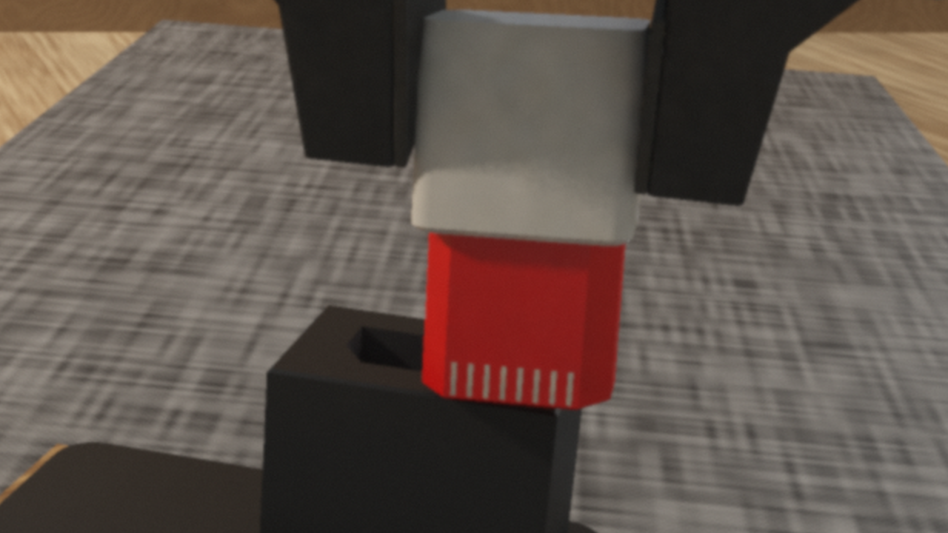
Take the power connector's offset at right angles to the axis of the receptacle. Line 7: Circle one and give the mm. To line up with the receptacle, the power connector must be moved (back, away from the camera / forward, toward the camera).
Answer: Back, away from the camera, 14 mm
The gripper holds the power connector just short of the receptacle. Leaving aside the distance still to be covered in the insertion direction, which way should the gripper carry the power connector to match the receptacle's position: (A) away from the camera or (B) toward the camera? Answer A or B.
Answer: A
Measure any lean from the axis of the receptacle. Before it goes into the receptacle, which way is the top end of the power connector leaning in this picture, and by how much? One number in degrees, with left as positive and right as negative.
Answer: 2°
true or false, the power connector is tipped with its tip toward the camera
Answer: true
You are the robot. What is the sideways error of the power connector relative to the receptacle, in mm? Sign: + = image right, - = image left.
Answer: +9 mm
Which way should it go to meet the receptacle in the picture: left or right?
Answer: Left
